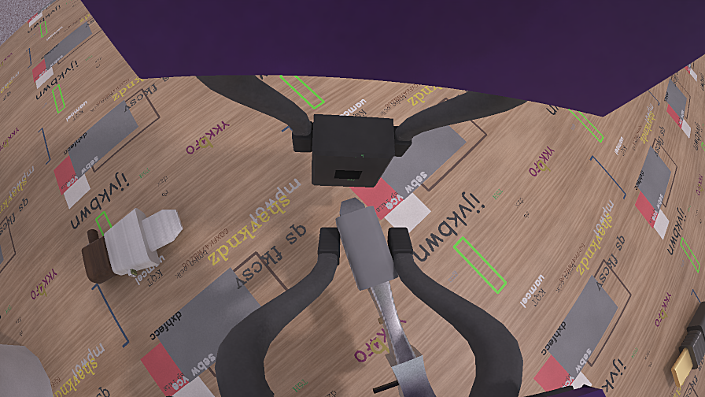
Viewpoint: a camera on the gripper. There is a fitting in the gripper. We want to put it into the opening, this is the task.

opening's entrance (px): (347, 174)
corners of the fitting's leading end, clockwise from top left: (341, 201), (355, 197), (354, 200), (341, 204)
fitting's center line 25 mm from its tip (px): (369, 261)
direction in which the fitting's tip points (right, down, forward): [-0.32, -0.92, 0.23]
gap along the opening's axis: 12.2 mm
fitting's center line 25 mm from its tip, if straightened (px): (347, 265)
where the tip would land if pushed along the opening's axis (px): (348, 171)
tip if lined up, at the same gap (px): (347, 203)
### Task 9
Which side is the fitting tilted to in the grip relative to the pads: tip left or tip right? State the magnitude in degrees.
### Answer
left, 19°
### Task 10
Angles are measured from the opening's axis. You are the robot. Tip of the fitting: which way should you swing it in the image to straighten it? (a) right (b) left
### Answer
a
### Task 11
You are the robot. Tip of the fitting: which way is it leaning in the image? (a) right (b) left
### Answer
b
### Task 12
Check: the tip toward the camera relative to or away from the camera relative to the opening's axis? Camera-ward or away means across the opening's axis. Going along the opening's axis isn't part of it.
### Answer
toward
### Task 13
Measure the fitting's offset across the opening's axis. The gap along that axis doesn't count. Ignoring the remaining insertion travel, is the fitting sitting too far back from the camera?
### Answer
No.
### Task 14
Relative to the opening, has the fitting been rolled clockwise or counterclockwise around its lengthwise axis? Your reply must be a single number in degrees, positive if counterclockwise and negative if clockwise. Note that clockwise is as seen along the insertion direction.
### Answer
6
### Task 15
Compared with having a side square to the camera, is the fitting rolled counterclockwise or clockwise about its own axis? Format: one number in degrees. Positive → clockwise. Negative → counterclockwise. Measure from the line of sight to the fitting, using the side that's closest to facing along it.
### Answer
5
